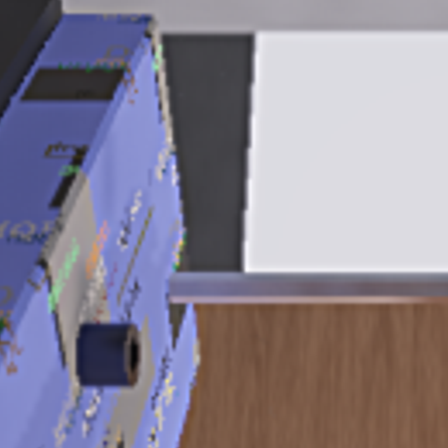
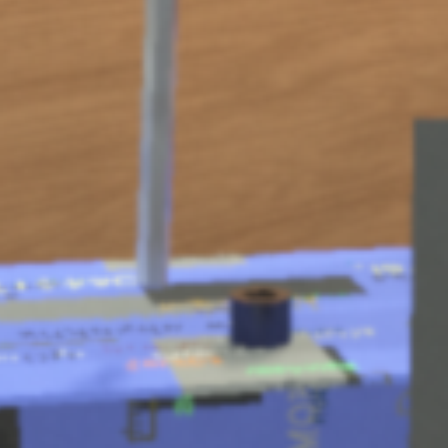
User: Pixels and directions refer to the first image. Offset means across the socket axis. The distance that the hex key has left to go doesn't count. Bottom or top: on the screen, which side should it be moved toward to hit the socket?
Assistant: bottom
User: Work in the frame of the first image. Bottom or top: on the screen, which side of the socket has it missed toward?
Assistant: top
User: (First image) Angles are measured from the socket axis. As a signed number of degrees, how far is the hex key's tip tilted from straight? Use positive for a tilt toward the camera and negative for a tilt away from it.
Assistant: -3°
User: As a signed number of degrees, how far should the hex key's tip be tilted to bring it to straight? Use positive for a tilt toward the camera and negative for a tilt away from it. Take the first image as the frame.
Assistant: +3°
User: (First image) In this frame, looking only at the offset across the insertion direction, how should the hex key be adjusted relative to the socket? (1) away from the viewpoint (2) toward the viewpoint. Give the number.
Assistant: 2
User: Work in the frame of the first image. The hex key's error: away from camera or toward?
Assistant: Away from the camera.
